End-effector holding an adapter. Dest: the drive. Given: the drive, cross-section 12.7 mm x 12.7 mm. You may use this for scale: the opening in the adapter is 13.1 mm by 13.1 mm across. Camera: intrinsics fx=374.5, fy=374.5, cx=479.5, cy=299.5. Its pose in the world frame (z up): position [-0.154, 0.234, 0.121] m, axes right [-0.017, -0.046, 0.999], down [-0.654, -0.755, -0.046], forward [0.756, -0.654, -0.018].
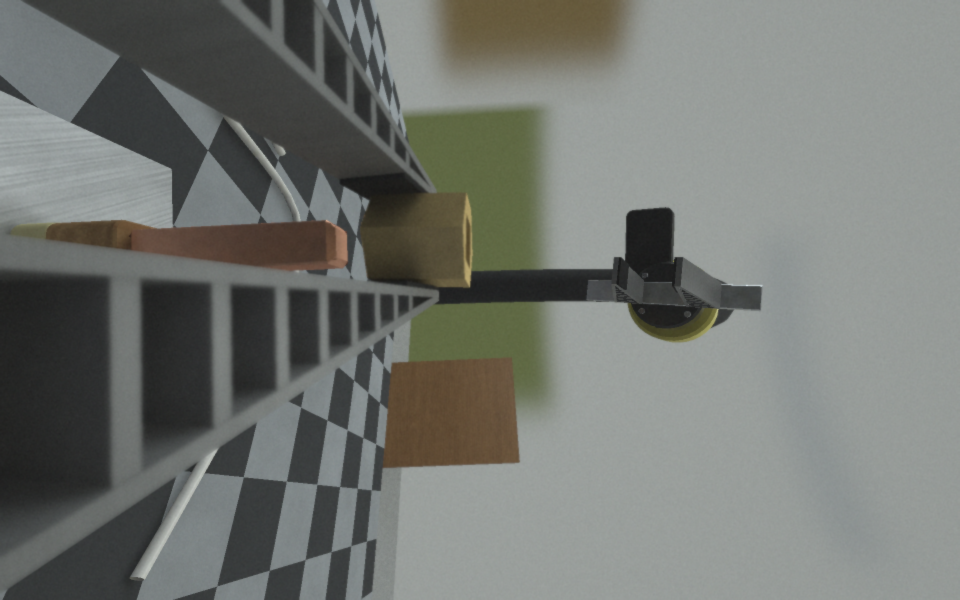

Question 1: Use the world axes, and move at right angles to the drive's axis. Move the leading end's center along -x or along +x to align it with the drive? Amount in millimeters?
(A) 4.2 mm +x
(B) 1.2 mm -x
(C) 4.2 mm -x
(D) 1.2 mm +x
A
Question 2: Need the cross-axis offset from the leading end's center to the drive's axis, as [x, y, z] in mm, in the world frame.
[4.2, -2.8, 0.0]
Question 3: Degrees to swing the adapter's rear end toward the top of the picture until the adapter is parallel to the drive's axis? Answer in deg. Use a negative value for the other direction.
2
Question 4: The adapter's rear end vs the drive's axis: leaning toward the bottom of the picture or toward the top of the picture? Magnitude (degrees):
2 degrees down
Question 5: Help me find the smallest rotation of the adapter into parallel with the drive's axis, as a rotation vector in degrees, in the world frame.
[0, 4, 0]
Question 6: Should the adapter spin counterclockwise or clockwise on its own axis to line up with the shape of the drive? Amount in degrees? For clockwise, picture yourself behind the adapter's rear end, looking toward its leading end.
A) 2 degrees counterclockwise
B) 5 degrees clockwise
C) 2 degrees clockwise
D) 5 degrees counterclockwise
D
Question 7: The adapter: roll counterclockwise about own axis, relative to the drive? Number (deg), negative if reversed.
-5
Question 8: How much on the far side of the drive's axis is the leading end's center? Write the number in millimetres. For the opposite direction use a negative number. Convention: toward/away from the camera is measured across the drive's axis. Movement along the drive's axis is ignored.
-5.0
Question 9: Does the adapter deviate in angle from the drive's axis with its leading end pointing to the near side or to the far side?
Far side
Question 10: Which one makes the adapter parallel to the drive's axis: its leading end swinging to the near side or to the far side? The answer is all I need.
Near side
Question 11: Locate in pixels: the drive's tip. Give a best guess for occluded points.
[341, 245]
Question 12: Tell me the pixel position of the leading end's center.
[377, 242]
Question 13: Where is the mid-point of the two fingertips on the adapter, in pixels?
[410, 246]
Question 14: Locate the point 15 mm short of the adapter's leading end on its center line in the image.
[428, 242]
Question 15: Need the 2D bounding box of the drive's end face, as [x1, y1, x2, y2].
[334, 223, 348, 264]
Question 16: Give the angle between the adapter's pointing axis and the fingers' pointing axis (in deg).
98
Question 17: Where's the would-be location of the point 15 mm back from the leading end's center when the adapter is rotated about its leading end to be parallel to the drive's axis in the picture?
[429, 240]
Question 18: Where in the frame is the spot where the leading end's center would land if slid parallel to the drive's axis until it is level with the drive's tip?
[335, 244]
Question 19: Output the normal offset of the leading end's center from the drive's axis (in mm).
5.0
